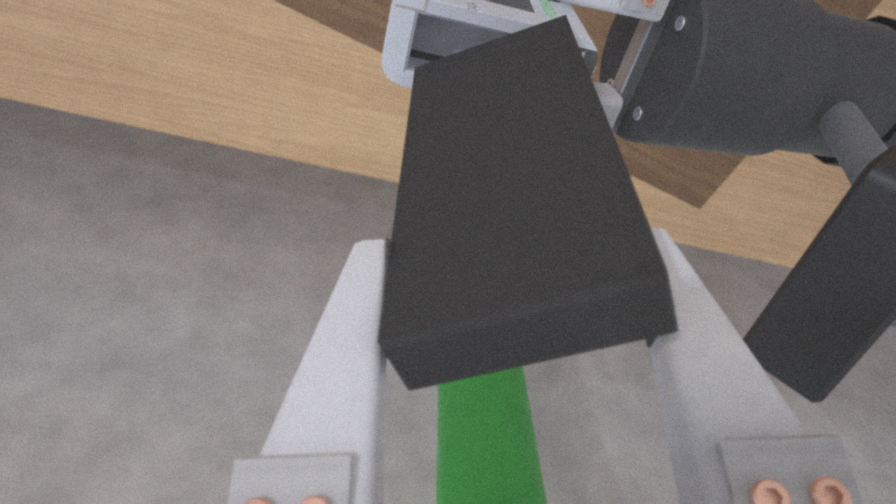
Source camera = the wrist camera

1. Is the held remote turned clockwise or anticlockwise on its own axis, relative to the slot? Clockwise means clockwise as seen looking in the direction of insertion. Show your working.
Across its tip, its midline runs from [426, 84] to [566, 36]
Matched to the slot, that would run from [423, 43] to [564, 78]
So it's rolled about 34° anticlockwise
So: anticlockwise
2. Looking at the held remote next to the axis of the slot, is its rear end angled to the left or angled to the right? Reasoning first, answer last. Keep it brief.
Tip at [494, 61]
50 mm back along its center line: [504, 146]
If it were straight, that would be at [511, 141]
The difference has a component of 8.3 px to the left
At about 4.32 px/mm, that's 8.3 / 4.32 = 1.9 mm
Its rear end leans asin(1.9 / 50) = 2° that way, so its tip points to the right
So: left
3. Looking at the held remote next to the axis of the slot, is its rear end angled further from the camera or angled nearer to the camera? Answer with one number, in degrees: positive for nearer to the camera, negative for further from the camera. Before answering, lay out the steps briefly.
Tip at [494, 61]
50 mm back along its center line: [504, 146]
If it were straight, that would be at [511, 141]
The difference has a component of 3.0 px further from the camera
At about 3.78 px/mm, that's 3.0 / 3.78 = 0.8 mm
Its rear end leans asin(0.8 / 50) = 1° that way, so its tip points nearer to the camera
So: -1
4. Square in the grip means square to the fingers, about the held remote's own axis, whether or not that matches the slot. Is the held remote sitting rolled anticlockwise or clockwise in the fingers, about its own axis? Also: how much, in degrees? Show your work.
Across its tip, its midline runs from [426, 84] to [566, 36]
Square in the fingers, that would run from [421, 64] to [568, 58]
So it's rolled about 17° anticlockwise
So: 17° anticlockwise
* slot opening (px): [493, 62]
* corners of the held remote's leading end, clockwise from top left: [419, 68], [562, 18], [571, 54], [432, 100]
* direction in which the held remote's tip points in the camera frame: [0.01, -0.64, 0.77]
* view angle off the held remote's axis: 23°
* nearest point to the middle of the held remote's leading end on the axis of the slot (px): [493, 63]
